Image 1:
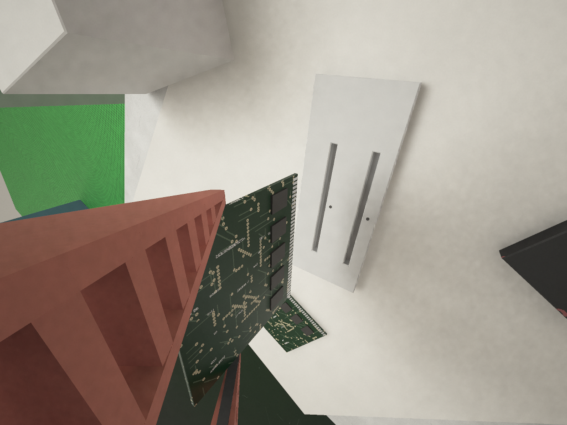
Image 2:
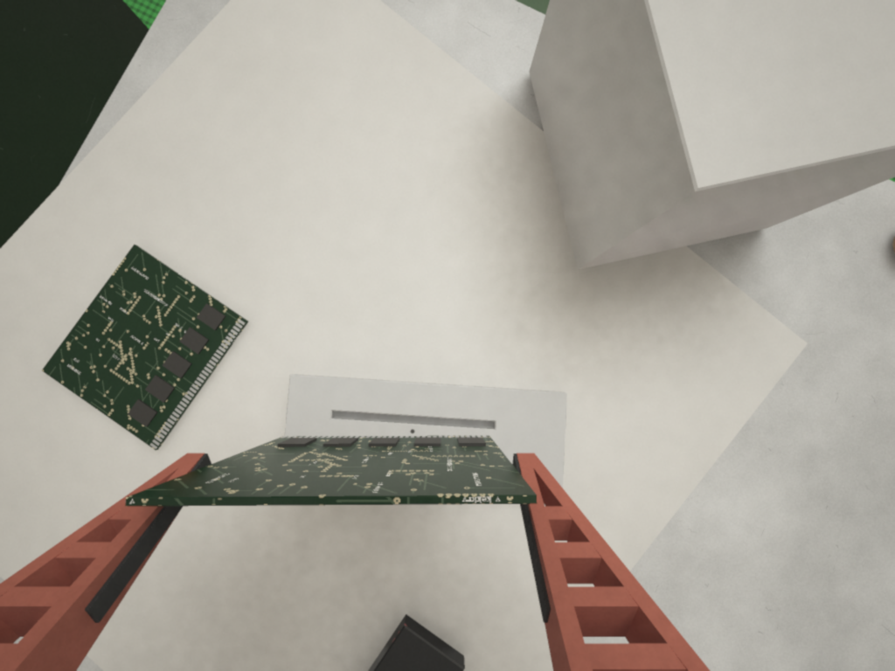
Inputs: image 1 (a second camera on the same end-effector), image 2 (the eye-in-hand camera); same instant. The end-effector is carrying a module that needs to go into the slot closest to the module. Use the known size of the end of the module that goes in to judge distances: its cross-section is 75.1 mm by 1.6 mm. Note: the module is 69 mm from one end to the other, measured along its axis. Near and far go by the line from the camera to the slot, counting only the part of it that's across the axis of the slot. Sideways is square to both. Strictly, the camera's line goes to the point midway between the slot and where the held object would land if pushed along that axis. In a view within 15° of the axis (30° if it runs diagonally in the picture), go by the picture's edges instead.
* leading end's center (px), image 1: x=292, y=241
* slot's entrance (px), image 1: x=323, y=204
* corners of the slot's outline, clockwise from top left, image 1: x=331, y=143, x=337, y=144, x=316, y=252, x=312, y=250
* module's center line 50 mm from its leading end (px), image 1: x=221, y=302
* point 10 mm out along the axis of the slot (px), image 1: x=316, y=210
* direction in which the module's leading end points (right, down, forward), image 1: [0.55, -0.36, 0.75]
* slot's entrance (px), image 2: x=413, y=420
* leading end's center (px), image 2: x=386, y=438
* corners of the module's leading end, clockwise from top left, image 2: x=287, y=436, x=485, y=435, x=485, y=439, x=287, y=440
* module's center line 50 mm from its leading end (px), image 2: x=355, y=473
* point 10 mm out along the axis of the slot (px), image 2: x=411, y=423
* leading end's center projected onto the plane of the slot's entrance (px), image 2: x=400, y=419
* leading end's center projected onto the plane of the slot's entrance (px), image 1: x=321, y=212
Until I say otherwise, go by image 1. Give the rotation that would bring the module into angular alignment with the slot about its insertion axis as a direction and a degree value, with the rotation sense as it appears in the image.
clockwise 4 deg
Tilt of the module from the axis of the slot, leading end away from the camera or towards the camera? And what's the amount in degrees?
towards, 1°
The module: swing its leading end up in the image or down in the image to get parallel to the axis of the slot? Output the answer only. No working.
up
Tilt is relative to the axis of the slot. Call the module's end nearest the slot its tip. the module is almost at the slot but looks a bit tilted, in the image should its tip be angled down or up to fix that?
its tip should be angled up.
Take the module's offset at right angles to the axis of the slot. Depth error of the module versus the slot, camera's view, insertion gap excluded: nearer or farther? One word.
farther
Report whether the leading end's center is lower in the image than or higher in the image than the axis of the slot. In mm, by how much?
lower, 3.5 mm
